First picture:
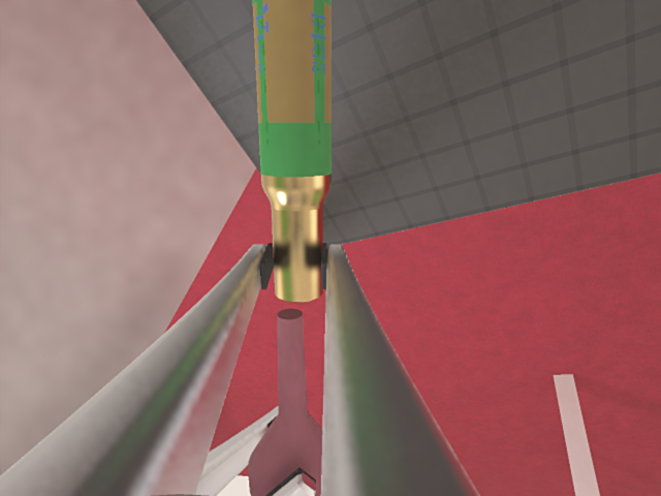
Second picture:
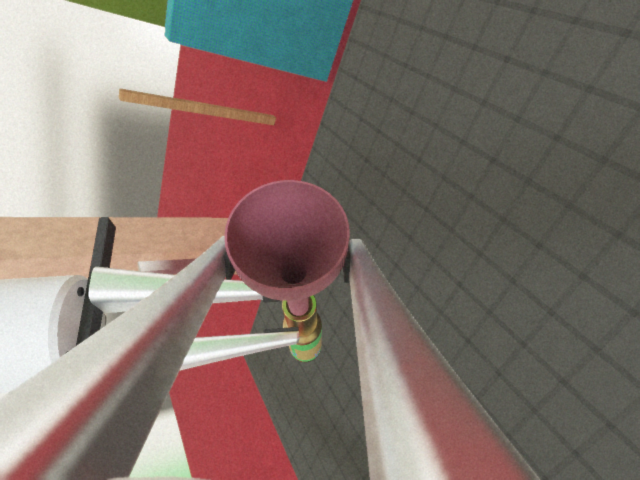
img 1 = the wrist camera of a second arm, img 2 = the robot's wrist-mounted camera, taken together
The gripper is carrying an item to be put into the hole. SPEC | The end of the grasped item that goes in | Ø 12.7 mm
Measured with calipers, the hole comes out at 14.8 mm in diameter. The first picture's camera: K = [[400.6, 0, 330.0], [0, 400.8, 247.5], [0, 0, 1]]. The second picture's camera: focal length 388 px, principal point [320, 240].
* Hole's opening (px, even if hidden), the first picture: [299, 292]
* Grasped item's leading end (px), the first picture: [289, 313]
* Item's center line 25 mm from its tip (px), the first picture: [291, 368]
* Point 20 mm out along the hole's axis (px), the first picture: [300, 338]
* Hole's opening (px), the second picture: [299, 304]
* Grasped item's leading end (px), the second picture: [298, 306]
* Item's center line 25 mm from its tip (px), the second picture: [296, 290]
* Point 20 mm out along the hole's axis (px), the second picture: [297, 292]
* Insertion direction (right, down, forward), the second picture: [0.00, 0.45, 0.89]
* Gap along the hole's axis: 9.1 mm
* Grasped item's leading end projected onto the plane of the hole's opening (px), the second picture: [299, 311]
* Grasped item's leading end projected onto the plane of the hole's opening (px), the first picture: [289, 292]
